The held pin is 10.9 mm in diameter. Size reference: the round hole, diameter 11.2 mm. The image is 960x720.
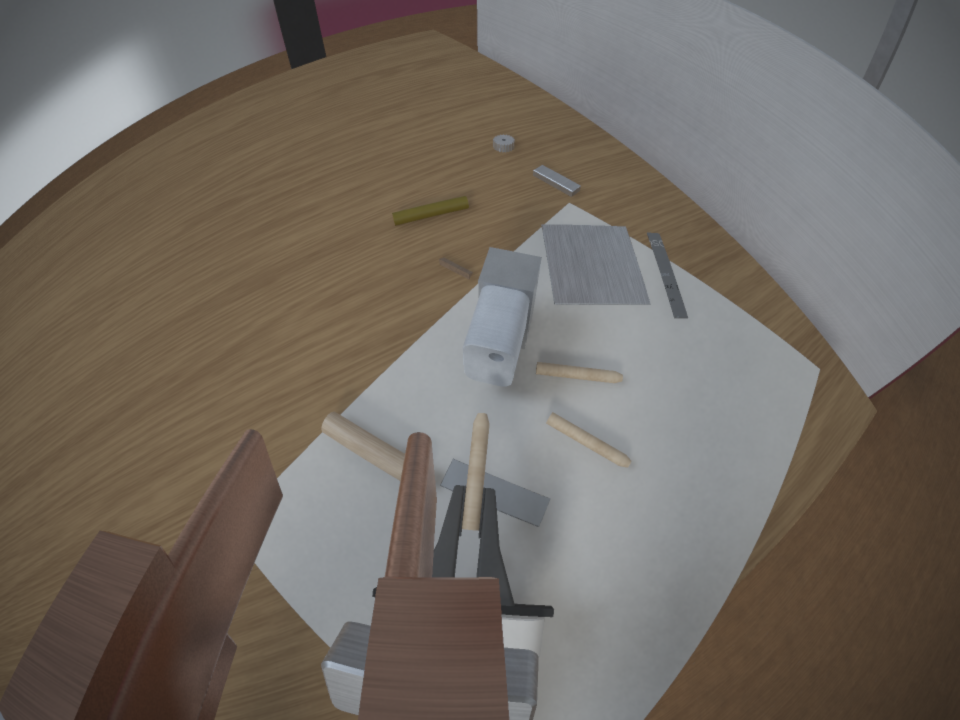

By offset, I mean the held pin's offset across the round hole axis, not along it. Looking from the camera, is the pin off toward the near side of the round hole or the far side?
Far side
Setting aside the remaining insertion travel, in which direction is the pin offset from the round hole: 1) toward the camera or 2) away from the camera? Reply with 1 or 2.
2
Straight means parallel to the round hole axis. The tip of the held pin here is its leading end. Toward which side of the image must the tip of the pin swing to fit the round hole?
Right
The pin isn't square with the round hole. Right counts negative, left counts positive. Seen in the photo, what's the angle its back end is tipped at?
-9.4°
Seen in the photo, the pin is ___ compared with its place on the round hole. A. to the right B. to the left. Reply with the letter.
A
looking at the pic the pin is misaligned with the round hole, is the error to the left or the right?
to the right
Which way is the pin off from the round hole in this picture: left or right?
right
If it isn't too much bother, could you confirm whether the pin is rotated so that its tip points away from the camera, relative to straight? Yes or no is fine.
No
